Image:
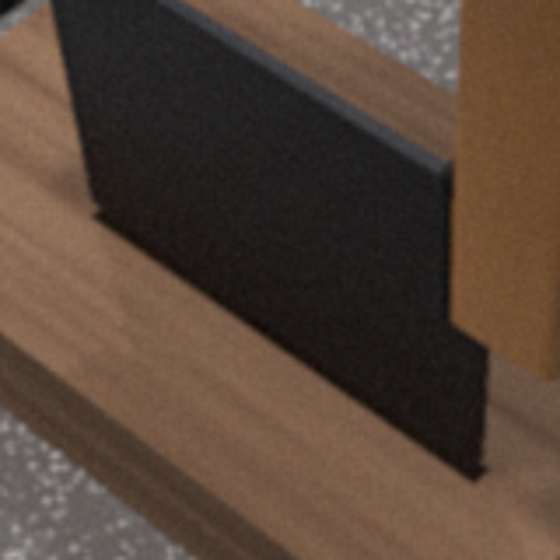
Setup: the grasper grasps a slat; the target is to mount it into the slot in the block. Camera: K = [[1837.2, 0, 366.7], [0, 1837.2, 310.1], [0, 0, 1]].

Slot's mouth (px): [278, 335]
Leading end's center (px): [276, 323]
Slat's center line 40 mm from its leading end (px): [254, 94]
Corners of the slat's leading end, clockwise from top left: [95, 205], [106, 196], [479, 455], [468, 466]
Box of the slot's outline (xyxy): [89, 203, 490, 485]
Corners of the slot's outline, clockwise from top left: [89, 216], [106, 203], [490, 469], [474, 485]
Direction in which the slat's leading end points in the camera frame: [0.02, 0.61, 0.79]
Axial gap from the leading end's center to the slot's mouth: 2 mm
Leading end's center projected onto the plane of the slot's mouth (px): [278, 335]
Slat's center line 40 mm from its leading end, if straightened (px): [252, 92]
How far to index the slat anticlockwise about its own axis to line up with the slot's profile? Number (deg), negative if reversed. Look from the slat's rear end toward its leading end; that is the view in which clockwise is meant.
0
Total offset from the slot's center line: 0 mm
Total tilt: 0°
